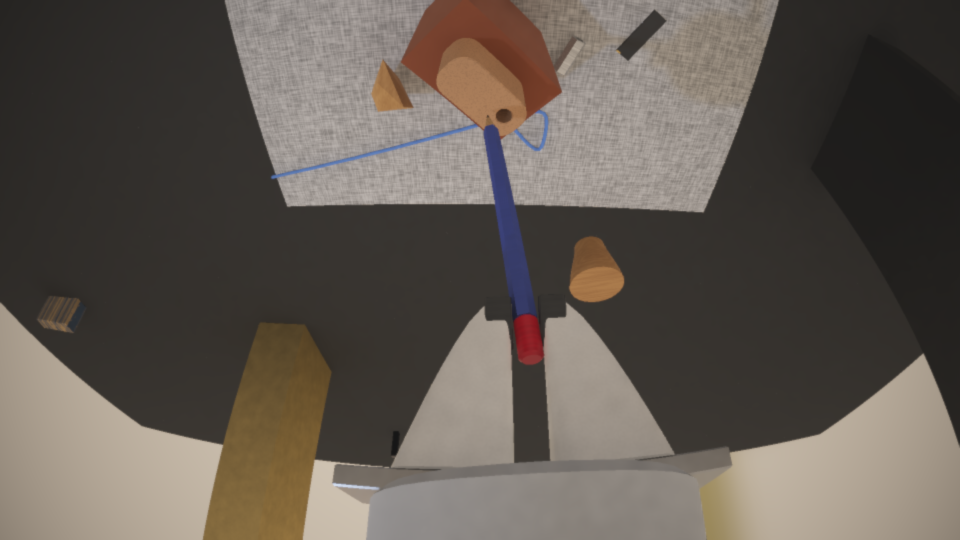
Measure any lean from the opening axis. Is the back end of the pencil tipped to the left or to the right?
right
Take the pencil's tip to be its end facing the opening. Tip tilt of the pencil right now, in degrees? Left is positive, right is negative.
+5°
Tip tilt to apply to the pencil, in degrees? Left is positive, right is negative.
-5°
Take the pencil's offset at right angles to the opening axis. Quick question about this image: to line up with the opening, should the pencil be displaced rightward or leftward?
It should be displaced rightward.
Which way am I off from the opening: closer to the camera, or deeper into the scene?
Closer to the camera.
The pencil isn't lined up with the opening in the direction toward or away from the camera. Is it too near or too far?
Too near
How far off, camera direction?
4 mm too close to the camera.
